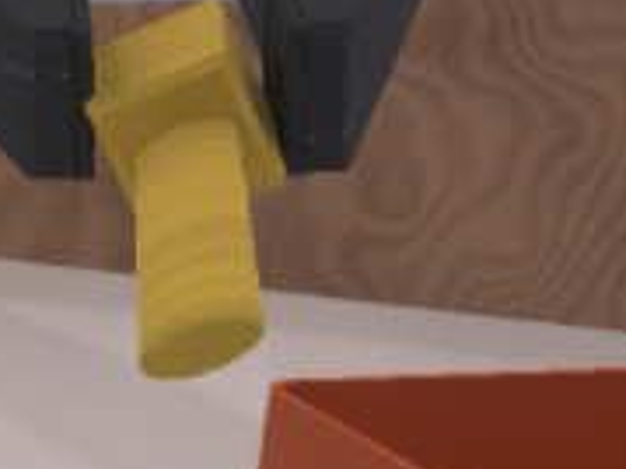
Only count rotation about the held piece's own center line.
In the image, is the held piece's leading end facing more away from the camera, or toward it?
Toward
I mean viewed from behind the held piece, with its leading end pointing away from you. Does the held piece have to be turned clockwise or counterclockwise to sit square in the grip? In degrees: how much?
24 degrees counterclockwise
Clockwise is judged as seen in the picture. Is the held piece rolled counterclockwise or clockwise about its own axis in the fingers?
Counterclockwise
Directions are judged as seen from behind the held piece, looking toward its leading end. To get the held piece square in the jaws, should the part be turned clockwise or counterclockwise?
Counterclockwise
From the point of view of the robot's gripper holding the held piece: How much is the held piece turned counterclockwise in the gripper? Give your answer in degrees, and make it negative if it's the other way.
-24
